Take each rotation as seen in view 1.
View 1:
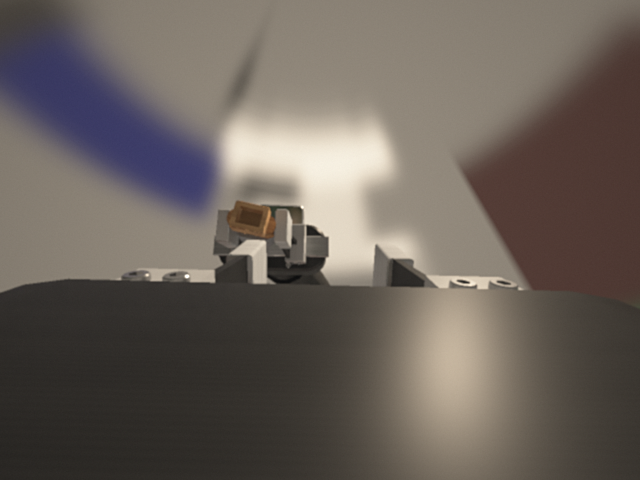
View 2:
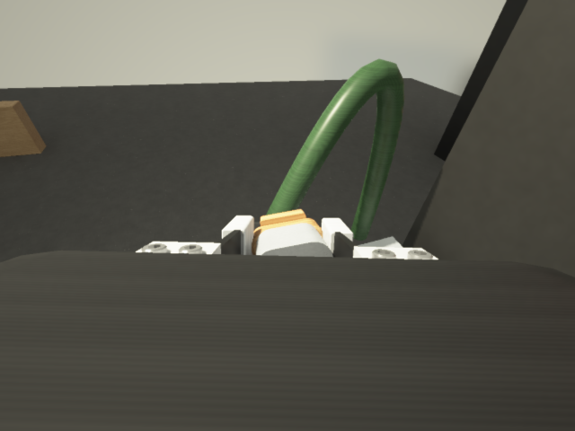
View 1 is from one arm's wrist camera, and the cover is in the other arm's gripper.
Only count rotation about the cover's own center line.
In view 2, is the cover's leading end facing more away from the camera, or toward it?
Away
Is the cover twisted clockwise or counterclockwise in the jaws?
Clockwise
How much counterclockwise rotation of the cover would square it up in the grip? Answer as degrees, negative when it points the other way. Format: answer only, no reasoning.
10.7
